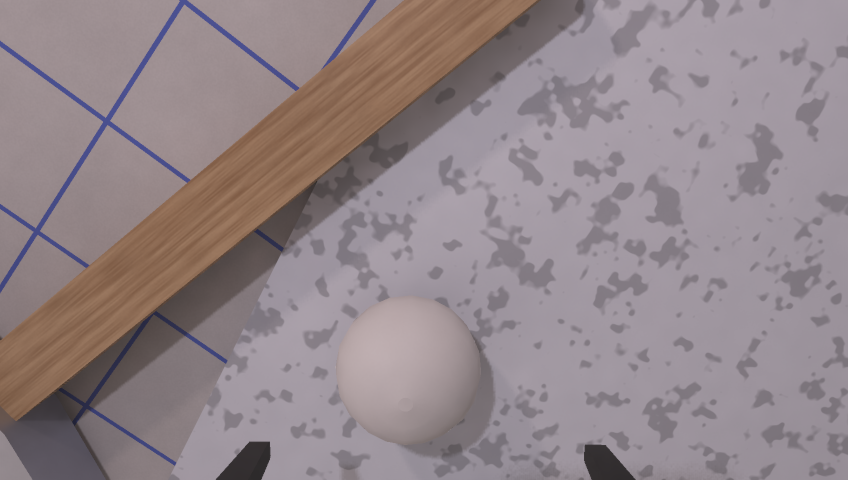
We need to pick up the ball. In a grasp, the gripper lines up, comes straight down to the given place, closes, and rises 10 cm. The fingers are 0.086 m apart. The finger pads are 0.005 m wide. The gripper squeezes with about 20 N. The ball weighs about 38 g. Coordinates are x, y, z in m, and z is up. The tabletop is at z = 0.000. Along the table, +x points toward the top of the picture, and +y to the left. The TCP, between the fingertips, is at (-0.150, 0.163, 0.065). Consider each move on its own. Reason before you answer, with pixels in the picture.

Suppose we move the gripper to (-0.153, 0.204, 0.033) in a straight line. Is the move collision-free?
Path of the gripper's tip: (426, 450) to (305, 399)
Height above the table: 0.065 m to 0.033 m
After 0.041 m, a finger hits the ball at (462, 403).
Answer: No.

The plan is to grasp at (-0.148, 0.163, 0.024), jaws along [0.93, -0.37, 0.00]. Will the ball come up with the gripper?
Open fingertips: (383, 475) and (477, 262)
Their height above the table: 0.024 m
Way in: clear.
The fingers overlap it by 0.024 m from their tips.
Width at the pads: 0.048 m
Once gripped, the pads press on it about 10° from head-on.
Weight: about 38 g
Center of mass: (408, 367), 0.007 m horizontally from the middle of where it's gripped
The pads can hold that.
Answer: Yes

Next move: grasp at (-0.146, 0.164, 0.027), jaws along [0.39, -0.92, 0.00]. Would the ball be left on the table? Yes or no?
Open fingertips: (311, 416) and (544, 325)
Their height above the table: 0.027 m
Way in: clear.
The fingers overlap it by 0.023 m from their tips.
Width at the pads: 0.048 m
Once gripped, the pads press on it about 10° from head-on.
Weight: about 38 g
Center of mass: (408, 367), 0.003 m horizontally from the middle of where it's gripped
The pads can hold that.
Answer: No

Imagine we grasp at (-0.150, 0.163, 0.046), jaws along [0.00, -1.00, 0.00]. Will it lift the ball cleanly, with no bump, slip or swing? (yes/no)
Open fingertips: (287, 412) and (567, 414)
Their height above the table: 0.046 m
Way in: clear.
The fingers overlap it by 0.003 m from their tips.
They meet a corner or a slope.
That's too steep for friction to hold.
Answer: no

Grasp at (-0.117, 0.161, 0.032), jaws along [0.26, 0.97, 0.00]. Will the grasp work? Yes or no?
Open fingertips: (305, 261) and (564, 329)
Their height above the table: 0.032 m
Way in: clear.
Between the pads: nothing. They close 0.004 m to the side of it.
Answer: No

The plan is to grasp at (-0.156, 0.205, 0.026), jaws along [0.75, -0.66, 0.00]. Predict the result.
Open fingertips: (234, 479) and (389, 309)
Their height above the table: 0.026 m
Way in: a finger hits the ball at (391, 326).
Answer: A finger hits the ball on the way in.
